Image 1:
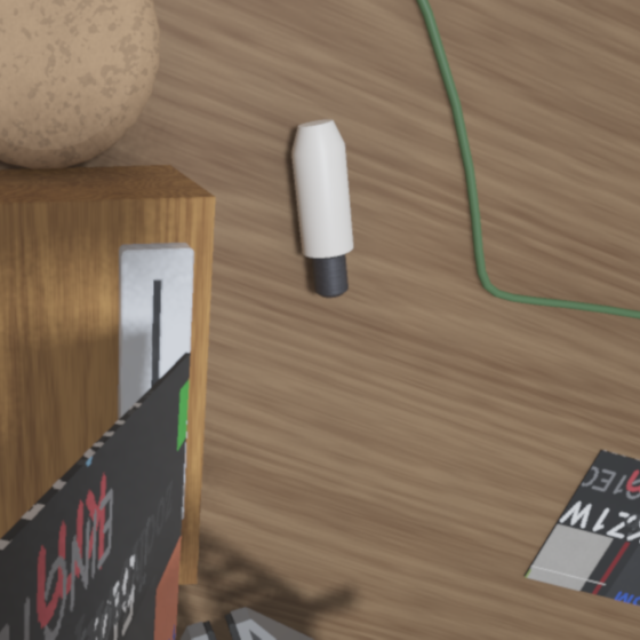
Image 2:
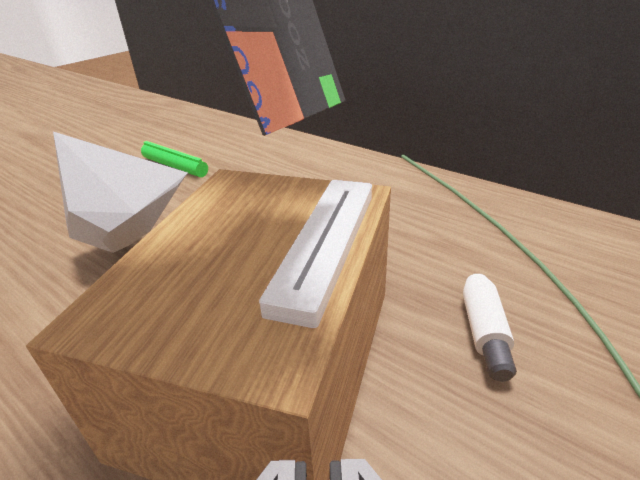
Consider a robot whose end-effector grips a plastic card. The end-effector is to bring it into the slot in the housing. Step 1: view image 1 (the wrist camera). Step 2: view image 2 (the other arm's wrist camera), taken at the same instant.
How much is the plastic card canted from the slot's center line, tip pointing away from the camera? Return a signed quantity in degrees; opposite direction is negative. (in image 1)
+17.5
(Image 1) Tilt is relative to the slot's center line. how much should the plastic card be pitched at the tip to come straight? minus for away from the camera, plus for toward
+17.5°
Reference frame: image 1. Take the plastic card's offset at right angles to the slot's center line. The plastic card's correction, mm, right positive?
1.9 mm
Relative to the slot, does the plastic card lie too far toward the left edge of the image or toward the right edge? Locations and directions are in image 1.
It lies too far toward the left edge.
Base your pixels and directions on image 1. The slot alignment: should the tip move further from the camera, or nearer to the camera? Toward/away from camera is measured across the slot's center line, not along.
nearer
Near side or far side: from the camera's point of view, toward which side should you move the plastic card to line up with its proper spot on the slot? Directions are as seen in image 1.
Near side
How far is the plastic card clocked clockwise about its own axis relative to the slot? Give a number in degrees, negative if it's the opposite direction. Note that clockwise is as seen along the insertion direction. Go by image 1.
+1.0
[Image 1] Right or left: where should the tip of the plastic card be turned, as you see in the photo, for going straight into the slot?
left
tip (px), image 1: (180, 498)
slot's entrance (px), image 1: (155, 395)
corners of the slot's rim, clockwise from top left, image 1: (153, 282), (161, 282), (156, 496), (149, 497)
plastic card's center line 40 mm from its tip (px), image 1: (121, 615)
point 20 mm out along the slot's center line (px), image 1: (170, 438)
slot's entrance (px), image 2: (325, 231)
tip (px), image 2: (312, 114)
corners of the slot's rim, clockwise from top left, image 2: (344, 190), (349, 190), (299, 288), (292, 287)
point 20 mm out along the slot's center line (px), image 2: (322, 172)
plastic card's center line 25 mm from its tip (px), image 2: (276, 12)
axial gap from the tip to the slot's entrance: 37.5 mm
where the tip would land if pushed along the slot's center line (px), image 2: (319, 235)
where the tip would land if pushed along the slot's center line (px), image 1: (149, 406)
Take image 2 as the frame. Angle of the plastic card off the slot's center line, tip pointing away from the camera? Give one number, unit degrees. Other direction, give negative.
-17.6
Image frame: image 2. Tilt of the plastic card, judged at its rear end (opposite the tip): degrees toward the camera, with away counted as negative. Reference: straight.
-17.6°
